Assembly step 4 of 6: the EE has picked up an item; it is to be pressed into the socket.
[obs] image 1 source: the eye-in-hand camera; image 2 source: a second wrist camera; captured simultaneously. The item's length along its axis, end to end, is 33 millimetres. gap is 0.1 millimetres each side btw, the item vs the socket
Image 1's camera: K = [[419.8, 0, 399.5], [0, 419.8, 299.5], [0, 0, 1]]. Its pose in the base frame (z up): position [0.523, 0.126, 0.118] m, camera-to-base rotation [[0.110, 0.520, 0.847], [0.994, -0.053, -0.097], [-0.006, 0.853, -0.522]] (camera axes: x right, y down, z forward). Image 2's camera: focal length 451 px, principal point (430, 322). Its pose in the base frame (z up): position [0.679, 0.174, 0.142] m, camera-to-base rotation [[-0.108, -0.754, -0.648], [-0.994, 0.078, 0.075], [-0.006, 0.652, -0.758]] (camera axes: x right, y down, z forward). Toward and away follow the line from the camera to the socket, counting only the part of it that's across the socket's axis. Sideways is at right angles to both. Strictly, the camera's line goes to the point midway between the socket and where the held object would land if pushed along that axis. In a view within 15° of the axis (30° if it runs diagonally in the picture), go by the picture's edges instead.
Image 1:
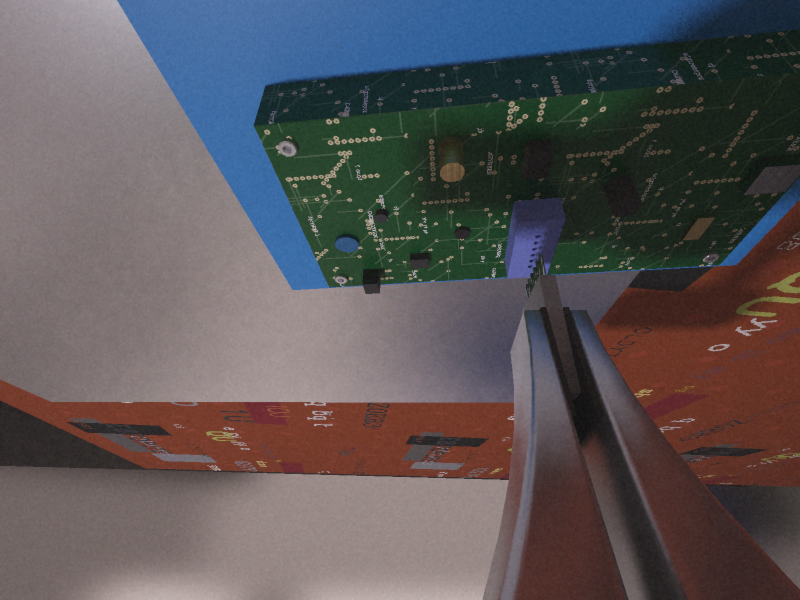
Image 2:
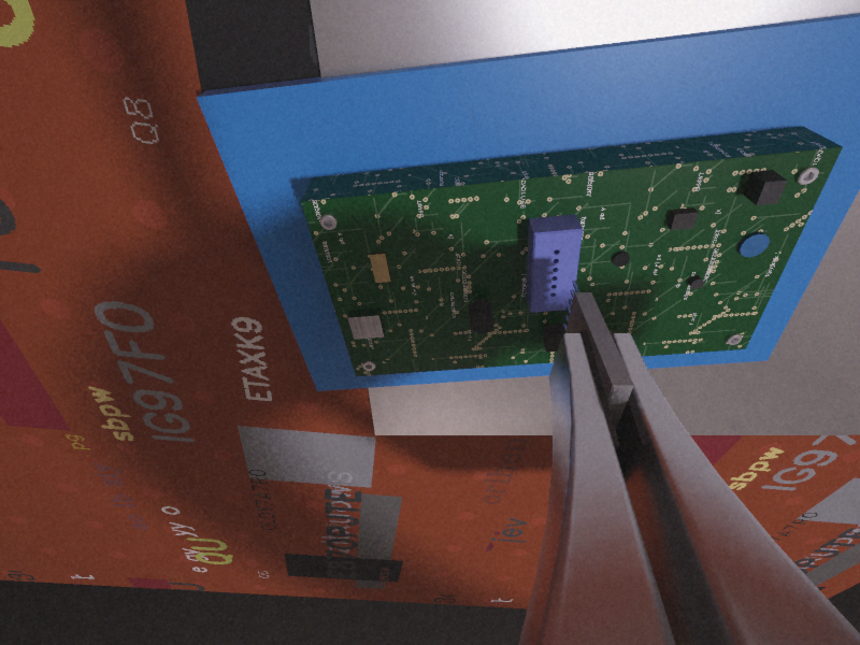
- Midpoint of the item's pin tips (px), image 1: (533, 271)
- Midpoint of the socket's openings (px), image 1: (534, 252)
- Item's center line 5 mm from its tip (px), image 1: (536, 288)
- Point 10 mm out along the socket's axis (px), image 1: (540, 284)
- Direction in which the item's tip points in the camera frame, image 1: [0.00, -0.86, 0.50]
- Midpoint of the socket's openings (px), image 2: (554, 274)
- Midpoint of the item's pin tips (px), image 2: (569, 304)
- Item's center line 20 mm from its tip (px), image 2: (591, 364)
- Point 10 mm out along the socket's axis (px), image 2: (563, 299)
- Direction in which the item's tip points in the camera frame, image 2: [0.01, -0.63, 0.77]
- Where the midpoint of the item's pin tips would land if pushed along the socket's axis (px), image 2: (561, 284)
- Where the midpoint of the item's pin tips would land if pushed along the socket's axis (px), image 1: (528, 245)
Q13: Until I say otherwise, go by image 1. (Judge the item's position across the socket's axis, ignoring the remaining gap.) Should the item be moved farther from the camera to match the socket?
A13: Yes
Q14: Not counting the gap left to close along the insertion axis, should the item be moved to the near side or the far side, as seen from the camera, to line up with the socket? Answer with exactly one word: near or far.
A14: far
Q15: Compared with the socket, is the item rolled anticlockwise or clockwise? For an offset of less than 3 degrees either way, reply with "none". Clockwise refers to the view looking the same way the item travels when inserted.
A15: Clockwise
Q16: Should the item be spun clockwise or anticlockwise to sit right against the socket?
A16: anticlockwise
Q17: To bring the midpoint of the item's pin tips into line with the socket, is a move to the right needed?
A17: Yes
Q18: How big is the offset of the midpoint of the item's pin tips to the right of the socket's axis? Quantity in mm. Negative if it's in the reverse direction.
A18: -1.1
